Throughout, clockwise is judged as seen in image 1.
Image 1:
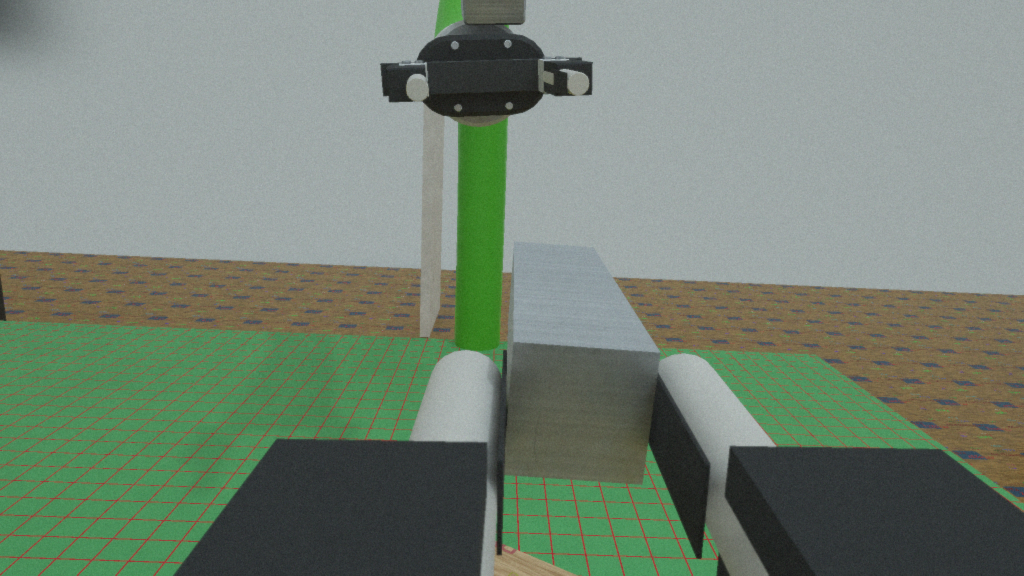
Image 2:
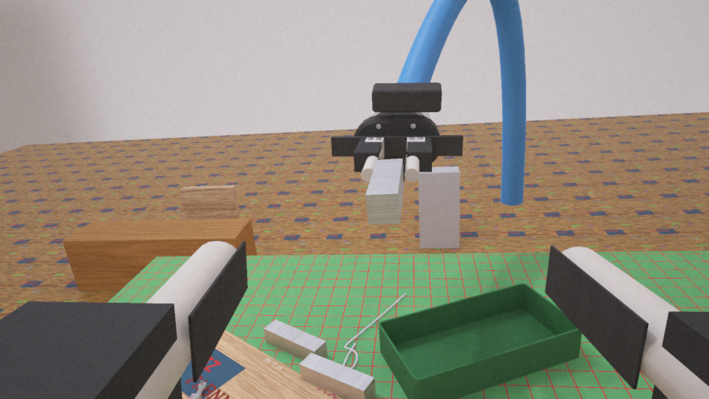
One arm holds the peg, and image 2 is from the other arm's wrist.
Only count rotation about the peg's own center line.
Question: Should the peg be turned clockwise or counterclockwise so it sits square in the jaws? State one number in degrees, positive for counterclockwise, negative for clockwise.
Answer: 4
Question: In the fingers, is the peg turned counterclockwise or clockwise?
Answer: clockwise
